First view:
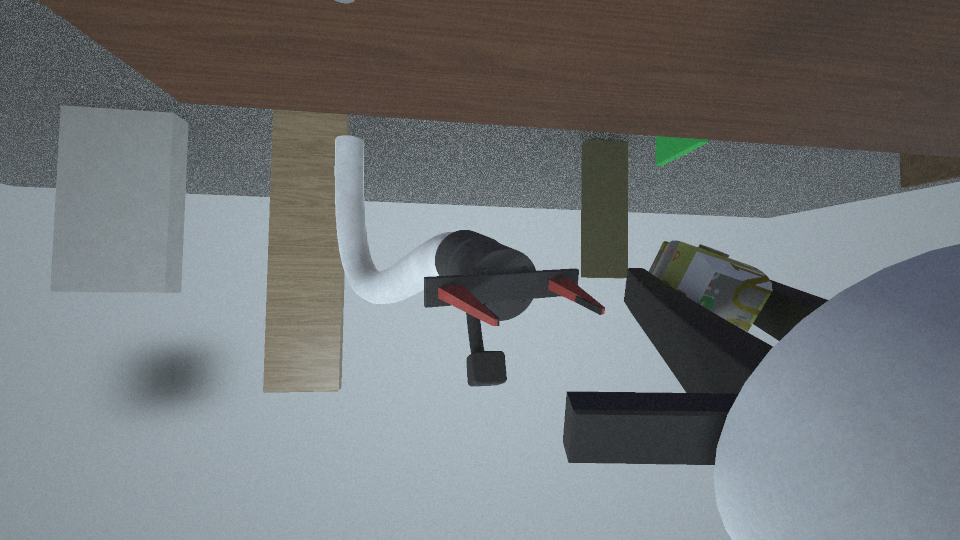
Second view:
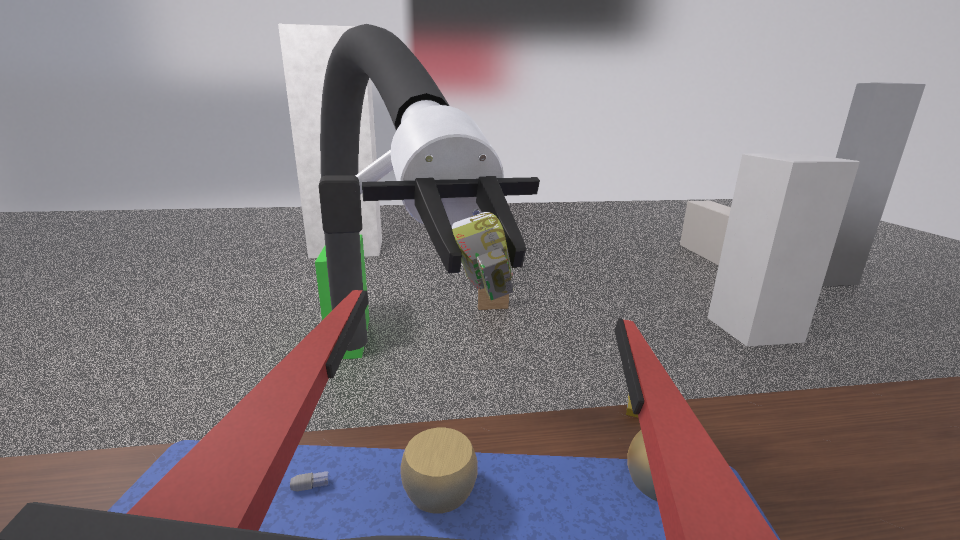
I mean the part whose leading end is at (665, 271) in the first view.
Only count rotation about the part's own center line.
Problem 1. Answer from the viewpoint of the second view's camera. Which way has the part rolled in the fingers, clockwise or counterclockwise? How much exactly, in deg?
Counterclockwise, 18°

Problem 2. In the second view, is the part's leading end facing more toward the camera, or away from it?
Toward

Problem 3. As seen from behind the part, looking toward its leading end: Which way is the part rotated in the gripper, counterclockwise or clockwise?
Clockwise

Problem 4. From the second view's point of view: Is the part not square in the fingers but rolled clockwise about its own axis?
No

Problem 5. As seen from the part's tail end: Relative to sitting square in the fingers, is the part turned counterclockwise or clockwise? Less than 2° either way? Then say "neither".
Clockwise
